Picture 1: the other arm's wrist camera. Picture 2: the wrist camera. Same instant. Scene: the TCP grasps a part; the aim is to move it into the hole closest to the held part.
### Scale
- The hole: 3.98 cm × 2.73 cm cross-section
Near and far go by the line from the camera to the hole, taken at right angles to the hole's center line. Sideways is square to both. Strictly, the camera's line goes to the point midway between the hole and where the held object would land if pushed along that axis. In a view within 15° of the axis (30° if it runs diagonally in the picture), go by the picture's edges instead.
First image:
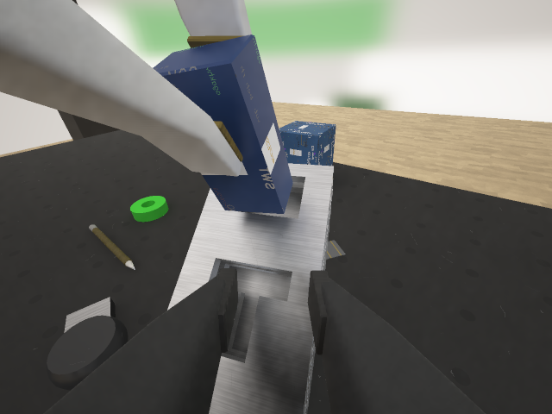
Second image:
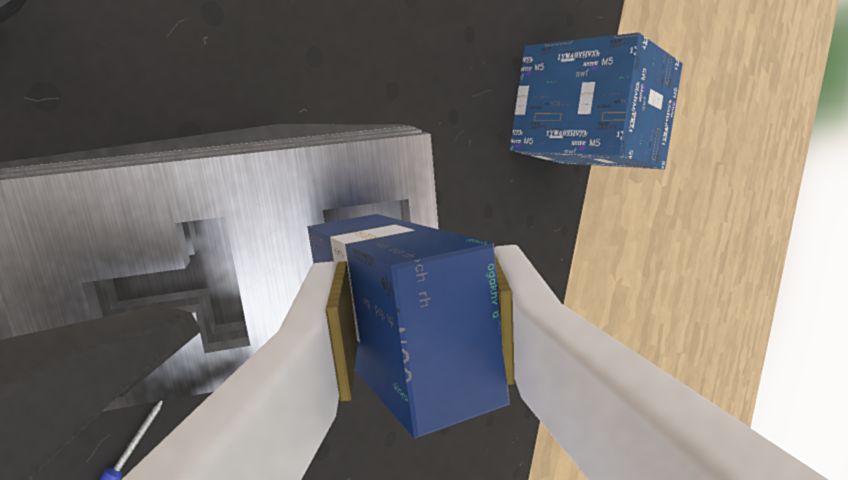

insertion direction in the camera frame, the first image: [0.19, 0.42, 0.89]
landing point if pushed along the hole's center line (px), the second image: (347,263)
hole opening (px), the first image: (269,193)
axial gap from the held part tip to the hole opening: 10.6 mm
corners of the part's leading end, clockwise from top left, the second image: (309,227), (373,216), (387,316), (326,332)
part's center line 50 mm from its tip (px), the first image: (222,112)
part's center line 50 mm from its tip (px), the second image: (414,314)
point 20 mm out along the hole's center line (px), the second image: (380,284)
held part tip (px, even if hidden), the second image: (350,274)
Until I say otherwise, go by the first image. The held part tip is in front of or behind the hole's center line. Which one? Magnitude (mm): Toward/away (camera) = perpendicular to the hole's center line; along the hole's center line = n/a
in front, 5.7 mm
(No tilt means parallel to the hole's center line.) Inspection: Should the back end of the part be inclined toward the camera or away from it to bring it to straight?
The back end should be inclined 15° toward the camera.
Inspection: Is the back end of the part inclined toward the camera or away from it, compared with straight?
The back end is inclined 15° away from the camera.
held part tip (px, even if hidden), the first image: (259,197)
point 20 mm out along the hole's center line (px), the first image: (261,175)
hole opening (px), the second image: (373,263)
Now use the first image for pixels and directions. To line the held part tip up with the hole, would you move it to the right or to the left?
right
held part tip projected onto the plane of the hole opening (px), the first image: (264,205)
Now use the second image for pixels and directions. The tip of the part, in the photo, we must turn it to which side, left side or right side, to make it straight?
right
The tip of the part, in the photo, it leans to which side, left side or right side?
left
